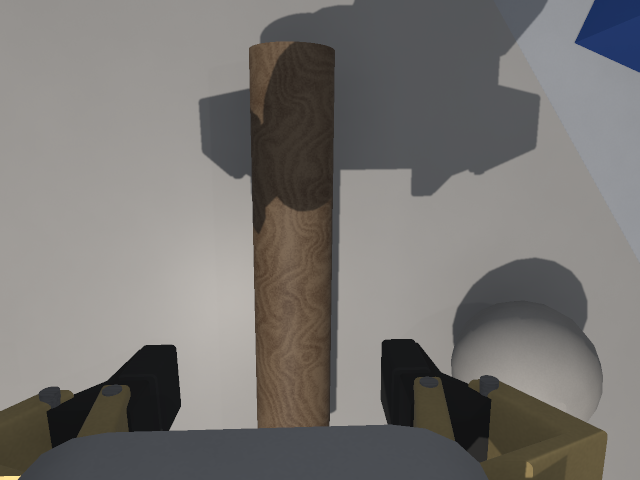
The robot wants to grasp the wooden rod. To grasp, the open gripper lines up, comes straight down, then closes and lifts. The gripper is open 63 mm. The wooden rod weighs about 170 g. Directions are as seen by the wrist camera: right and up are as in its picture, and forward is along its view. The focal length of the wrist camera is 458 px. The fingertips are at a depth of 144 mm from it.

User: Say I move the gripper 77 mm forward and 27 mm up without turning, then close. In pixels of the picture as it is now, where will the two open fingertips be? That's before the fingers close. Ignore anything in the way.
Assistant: [229, 272] and [360, 269]

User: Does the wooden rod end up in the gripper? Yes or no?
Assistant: No

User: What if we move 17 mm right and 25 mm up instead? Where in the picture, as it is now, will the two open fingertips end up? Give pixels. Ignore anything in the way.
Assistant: [233, 297] and [434, 293]

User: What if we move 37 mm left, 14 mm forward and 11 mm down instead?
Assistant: [84, 394] and [268, 389]
